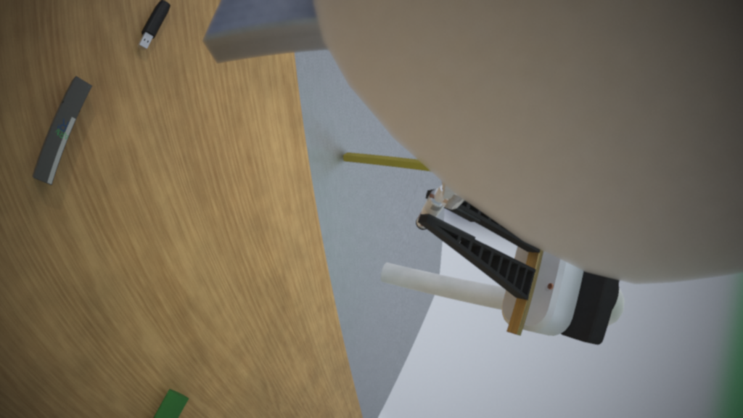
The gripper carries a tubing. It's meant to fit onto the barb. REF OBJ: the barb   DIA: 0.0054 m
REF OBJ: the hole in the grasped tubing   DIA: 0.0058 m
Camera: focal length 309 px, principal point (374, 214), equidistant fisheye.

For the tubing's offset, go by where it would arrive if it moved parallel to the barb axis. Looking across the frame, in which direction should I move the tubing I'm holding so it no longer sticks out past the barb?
To the left.
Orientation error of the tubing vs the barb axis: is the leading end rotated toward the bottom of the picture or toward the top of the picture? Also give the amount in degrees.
Unclear from this view: probably between 11° up and 18° down. A closer look or another angle would help.
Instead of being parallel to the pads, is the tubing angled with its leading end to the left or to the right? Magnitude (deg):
Unclear from this view: probably between 23° left and 20° right. A closer look or another angle would help.
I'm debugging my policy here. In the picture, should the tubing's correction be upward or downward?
Upward
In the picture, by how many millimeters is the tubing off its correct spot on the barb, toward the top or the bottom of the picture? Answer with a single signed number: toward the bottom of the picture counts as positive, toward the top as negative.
+4.9 mm
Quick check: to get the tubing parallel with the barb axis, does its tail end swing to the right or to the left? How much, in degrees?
Can't tell exactly from this view: probably between 20° left and 9° right. A closer look or another angle would help.
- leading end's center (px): (450, 198)
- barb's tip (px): (444, 188)
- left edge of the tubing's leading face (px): (439, 198)
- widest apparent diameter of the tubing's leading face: 22 px
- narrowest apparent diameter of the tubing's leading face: 21 px
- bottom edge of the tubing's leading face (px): (451, 209)
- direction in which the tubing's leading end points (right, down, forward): [0.02, 0.24, 0.97]
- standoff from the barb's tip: 0.1 mm
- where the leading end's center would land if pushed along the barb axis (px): (450, 198)
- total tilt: 0°
